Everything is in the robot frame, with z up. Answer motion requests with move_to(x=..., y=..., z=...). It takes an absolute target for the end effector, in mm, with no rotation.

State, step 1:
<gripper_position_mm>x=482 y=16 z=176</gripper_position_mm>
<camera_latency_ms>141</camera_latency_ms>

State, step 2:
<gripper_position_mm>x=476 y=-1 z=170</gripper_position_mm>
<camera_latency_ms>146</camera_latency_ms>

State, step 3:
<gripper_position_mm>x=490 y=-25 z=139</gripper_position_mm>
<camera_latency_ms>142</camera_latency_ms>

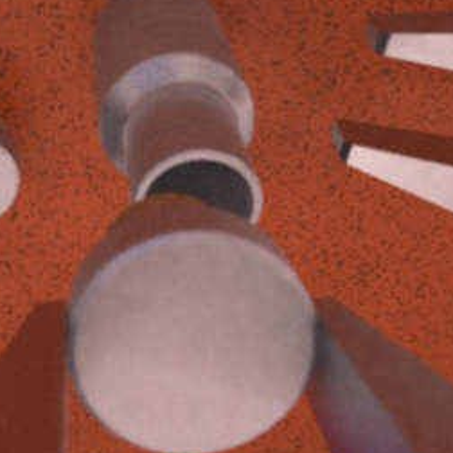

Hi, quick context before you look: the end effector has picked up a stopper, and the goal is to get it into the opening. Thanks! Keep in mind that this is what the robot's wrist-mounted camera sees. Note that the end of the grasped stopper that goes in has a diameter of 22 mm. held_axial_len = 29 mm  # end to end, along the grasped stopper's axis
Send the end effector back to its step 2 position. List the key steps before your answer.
Now at x=490 y=-25 z=139
Move by x=-14 y=24 z=31
x: 490 - 14 = 476
y: -25 + 24 = -1
z: 139 + 31 = 170
Final answer: move_to(x=476, y=-1, z=170)

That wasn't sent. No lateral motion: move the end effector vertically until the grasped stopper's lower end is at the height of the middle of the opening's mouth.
move_to(x=490, y=-25, z=107)

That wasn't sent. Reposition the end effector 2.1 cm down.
move_to(x=490, y=-25, z=118)
